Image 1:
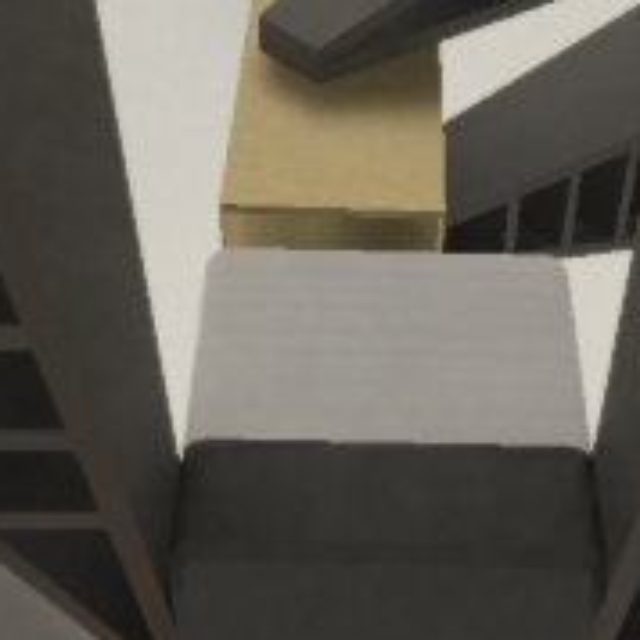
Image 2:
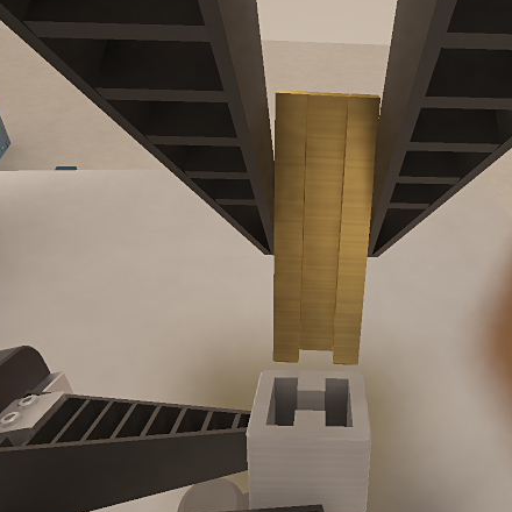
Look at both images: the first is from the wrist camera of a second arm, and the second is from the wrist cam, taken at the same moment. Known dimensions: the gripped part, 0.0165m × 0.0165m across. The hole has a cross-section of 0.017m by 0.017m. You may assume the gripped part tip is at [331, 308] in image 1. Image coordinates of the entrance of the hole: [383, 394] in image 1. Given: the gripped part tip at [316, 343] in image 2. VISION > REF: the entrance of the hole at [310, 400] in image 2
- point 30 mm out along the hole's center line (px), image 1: [383, 166]
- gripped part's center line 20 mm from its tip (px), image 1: [340, 172]
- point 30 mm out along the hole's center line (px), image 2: [312, 266]
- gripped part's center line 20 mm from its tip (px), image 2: [320, 253]
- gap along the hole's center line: 11.4 mm
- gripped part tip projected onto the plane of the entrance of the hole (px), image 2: [315, 389]
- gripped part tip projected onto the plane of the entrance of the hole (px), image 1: [328, 403]

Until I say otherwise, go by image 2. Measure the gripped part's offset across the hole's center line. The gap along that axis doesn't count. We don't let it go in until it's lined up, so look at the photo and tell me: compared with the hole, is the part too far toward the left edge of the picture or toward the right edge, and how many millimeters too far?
Toward the right edge, 1.0 mm

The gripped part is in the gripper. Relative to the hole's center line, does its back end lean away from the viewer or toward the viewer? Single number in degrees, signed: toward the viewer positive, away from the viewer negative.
1

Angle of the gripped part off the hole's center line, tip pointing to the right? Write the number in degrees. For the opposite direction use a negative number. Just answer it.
-1

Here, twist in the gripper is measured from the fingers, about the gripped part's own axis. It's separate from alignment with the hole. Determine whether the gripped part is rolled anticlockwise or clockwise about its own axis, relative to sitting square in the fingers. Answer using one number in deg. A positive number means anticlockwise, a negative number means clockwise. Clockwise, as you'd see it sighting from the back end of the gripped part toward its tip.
0

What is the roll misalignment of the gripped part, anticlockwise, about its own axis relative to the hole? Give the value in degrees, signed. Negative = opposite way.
0

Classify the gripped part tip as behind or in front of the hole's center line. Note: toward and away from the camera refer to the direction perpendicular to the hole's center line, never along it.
behind

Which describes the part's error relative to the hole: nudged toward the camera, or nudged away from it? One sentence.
It's nudged away from the camera.

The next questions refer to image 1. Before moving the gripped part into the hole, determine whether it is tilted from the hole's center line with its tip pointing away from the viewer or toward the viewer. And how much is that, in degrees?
1° toward

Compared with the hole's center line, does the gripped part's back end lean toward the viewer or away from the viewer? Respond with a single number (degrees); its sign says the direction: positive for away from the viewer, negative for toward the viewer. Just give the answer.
1
